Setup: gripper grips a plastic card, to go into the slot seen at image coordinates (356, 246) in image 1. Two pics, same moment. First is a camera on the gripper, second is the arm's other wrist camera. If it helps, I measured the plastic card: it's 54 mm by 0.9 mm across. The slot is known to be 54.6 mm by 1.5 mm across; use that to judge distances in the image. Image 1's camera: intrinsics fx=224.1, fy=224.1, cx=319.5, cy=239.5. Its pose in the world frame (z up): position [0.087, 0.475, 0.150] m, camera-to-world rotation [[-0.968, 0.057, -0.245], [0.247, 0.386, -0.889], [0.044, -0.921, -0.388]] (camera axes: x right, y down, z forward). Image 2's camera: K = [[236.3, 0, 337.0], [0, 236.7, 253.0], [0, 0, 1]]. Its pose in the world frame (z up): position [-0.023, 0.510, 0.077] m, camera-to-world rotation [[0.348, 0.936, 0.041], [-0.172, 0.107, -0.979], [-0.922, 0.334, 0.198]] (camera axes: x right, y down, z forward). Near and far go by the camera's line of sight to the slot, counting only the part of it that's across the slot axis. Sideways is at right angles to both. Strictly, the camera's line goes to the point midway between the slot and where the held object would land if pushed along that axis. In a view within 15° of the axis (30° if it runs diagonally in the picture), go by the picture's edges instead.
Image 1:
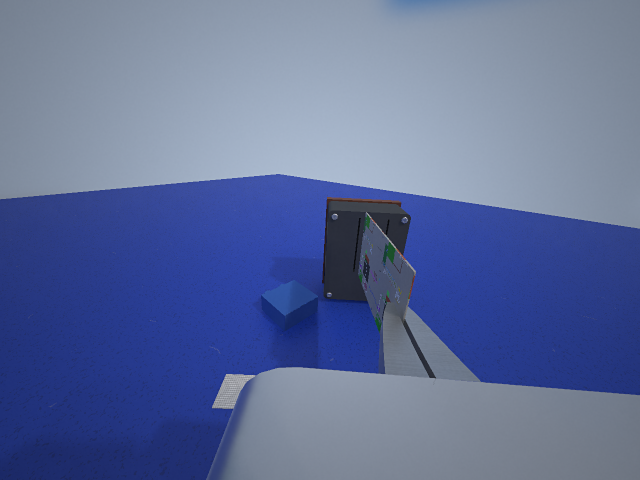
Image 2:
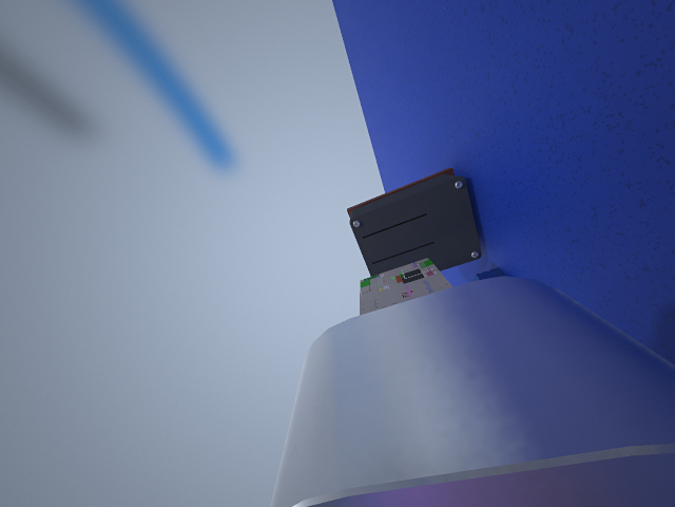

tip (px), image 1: (362, 245)
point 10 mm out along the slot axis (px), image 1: (357, 251)
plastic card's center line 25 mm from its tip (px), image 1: (369, 260)
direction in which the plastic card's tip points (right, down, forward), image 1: [-0.04, -0.39, 0.92]
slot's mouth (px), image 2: (402, 253)
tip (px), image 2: (393, 269)
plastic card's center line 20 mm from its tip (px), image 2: (397, 280)
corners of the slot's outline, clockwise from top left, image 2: (373, 262), (433, 241), (434, 243), (373, 263)
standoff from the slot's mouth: 24.4 mm
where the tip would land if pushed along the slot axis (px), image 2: (389, 257)
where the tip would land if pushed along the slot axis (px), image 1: (358, 234)
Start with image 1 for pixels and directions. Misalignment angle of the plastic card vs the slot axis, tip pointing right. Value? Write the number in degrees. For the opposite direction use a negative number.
-3
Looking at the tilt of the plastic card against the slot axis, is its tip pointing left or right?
left
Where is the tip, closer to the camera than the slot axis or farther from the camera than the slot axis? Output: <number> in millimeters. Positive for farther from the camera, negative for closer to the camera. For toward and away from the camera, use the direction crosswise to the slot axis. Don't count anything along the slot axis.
-11.2
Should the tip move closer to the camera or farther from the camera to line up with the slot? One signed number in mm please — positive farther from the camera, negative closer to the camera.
11.2
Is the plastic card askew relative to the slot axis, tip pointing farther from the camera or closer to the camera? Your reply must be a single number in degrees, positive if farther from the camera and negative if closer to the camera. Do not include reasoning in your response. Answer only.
-1
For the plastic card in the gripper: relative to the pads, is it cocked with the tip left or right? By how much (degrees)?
5° left
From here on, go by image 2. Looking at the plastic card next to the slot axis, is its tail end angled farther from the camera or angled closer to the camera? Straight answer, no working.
closer
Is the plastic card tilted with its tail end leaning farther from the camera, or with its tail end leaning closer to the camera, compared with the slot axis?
closer
